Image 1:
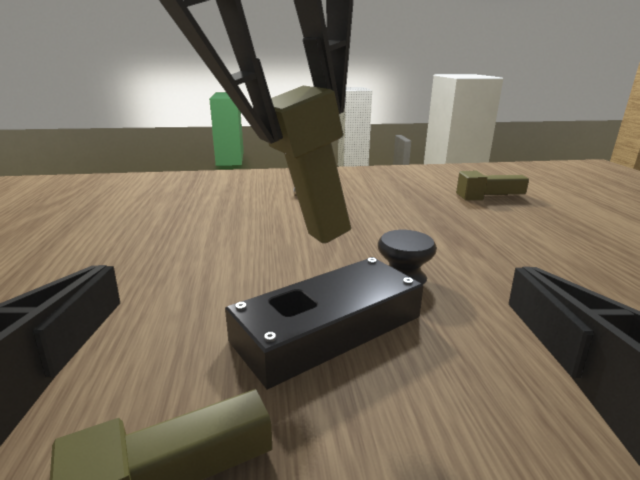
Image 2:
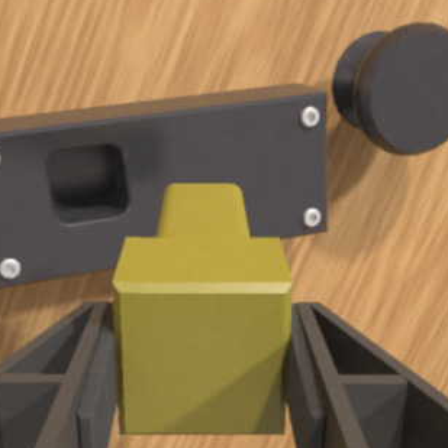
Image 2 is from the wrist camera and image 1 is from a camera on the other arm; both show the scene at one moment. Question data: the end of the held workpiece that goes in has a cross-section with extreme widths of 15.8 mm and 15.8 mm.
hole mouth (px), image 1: (292, 302)
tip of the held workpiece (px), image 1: (329, 230)
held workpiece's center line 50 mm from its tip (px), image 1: (300, 122)
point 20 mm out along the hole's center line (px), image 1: (291, 263)
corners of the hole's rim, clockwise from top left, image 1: (266, 299), (298, 288), (320, 305), (286, 318)
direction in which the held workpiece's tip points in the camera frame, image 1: [0.23, 0.81, 0.53]
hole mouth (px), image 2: (89, 185)
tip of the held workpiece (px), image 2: (203, 220)
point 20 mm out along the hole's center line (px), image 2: (102, 208)
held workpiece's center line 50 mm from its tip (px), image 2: (202, 330)
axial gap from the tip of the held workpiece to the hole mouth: 0.032 m
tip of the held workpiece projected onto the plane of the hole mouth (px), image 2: (166, 182)
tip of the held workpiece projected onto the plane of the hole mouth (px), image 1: (328, 292)

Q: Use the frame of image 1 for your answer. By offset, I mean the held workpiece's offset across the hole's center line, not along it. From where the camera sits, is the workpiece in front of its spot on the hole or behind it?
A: behind

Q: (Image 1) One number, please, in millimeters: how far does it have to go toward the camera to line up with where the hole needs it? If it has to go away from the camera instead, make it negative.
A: +9 mm

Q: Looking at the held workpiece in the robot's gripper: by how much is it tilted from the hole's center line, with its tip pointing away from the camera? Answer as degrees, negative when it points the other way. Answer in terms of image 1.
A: 8

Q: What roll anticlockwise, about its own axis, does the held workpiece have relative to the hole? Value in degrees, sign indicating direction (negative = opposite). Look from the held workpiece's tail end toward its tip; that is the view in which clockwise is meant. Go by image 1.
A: -5

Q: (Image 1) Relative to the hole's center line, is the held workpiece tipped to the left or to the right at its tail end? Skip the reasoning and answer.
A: left

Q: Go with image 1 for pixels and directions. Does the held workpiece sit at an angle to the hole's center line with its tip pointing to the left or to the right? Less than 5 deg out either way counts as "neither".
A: right
